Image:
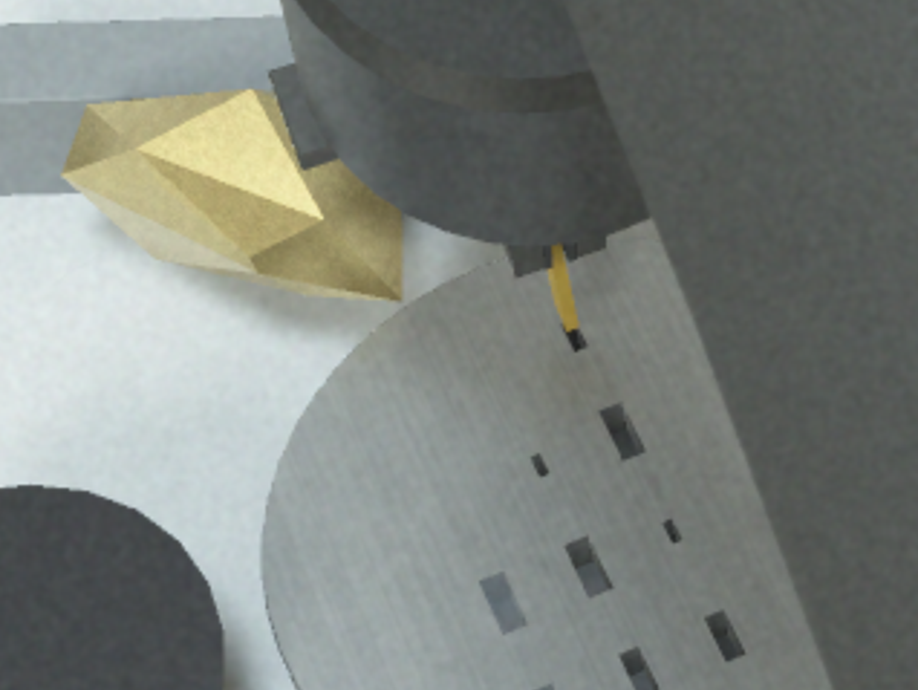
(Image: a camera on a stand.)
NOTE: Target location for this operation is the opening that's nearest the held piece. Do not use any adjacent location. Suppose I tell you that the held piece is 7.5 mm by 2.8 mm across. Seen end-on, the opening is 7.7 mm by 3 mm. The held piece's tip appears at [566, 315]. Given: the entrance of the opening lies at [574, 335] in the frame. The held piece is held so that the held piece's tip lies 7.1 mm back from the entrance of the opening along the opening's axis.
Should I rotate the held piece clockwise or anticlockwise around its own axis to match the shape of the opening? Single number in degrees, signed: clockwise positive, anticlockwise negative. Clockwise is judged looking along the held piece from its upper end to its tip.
-3
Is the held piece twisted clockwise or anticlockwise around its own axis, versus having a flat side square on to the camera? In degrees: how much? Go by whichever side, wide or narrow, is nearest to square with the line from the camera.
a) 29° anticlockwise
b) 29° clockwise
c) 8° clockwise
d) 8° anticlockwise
d
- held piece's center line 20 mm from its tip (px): [554, 258]
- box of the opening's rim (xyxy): [560, 318, 588, 352]
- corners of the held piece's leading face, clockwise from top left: [554, 303], [567, 298], [579, 327], [566, 331]
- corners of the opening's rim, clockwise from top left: [560, 324], [574, 318], [588, 347], [574, 352]
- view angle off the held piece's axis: 35°
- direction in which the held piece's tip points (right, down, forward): [0.01, 0.56, 0.83]
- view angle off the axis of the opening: 34°
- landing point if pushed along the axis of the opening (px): [571, 334]
